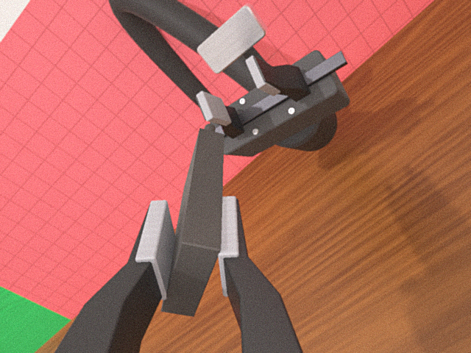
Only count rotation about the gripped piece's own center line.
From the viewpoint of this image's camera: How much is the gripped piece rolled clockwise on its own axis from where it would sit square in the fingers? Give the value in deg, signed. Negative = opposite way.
20

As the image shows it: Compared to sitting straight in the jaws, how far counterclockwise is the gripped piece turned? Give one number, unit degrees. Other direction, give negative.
-20
